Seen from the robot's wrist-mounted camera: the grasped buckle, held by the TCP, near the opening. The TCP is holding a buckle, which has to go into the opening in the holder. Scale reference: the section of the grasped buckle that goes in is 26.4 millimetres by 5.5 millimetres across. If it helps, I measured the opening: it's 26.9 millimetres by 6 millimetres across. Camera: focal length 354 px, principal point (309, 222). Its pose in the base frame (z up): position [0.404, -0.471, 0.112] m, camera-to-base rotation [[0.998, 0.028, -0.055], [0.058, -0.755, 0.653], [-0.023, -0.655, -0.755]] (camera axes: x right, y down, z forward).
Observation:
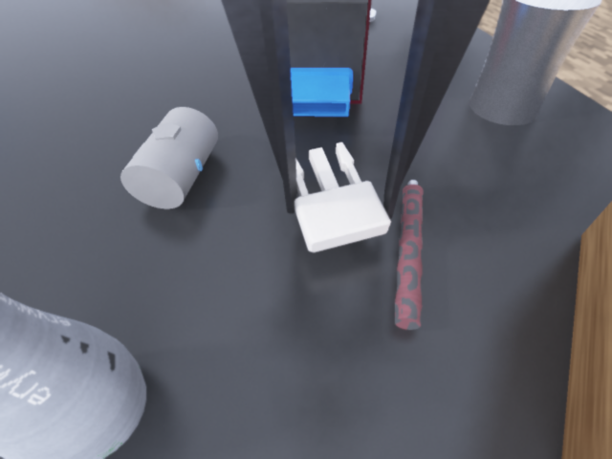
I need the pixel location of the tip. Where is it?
(315, 153)

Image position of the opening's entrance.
(318, 108)

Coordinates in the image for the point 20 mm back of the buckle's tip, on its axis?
(330, 188)

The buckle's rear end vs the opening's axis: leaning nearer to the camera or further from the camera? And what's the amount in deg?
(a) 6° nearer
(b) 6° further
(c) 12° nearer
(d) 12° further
b

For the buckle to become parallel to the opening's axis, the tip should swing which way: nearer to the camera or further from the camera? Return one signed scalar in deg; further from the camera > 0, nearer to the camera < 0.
6

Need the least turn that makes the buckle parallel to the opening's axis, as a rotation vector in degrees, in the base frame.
[-7, 0, -19]

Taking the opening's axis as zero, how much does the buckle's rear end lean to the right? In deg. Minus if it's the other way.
20

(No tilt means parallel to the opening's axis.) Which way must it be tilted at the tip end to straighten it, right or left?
right

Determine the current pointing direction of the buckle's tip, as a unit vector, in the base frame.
[-0.33, 0.94, 0.12]

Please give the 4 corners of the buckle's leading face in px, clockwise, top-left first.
(287, 154), (342, 142), (341, 151), (288, 163)

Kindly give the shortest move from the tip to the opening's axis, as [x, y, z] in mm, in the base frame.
[-0.2, 0.0, 0.0]

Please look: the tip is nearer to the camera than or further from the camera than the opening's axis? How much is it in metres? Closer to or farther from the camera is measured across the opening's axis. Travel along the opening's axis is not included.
0.000 m

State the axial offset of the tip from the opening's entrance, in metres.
0.034
